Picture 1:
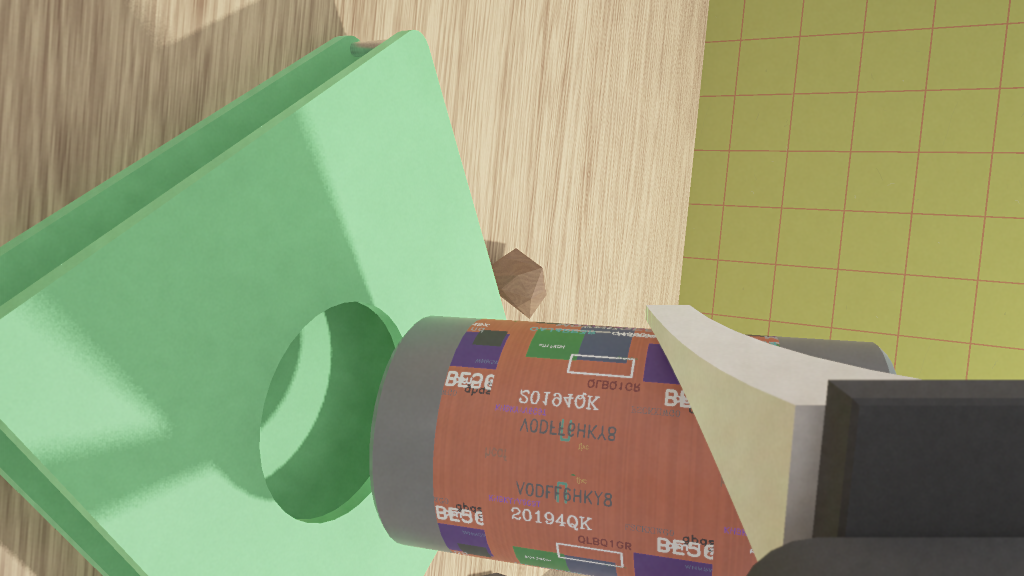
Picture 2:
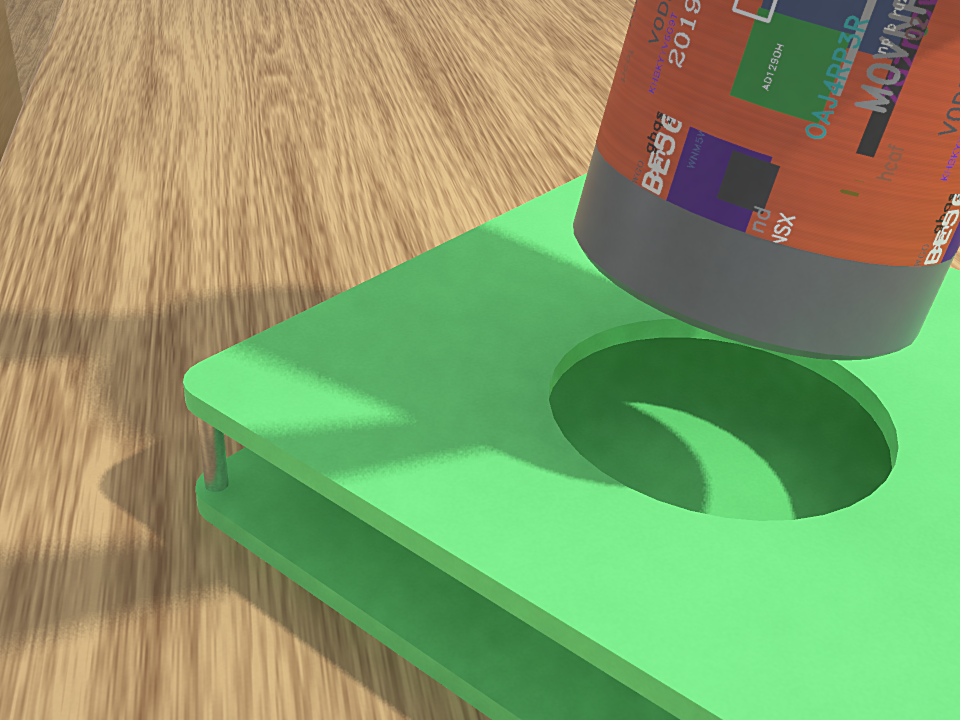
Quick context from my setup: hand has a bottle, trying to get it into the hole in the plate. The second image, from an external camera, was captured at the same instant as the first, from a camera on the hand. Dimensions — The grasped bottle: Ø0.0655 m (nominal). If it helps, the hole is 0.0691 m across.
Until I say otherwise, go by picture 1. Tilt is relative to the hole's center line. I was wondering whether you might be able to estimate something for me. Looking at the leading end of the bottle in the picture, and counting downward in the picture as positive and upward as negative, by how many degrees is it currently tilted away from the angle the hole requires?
+6°
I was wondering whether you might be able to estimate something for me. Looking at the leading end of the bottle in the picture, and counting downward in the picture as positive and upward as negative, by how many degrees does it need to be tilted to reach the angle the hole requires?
-6°
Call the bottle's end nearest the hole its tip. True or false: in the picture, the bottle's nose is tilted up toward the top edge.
False
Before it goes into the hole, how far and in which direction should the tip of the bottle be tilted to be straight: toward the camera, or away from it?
9° away from the camera
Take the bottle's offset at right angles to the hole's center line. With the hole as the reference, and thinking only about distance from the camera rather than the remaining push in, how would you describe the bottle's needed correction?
Further from the camera
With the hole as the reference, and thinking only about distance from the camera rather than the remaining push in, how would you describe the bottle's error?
Closer to the camera than the target
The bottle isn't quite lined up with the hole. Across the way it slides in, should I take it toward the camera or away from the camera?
away
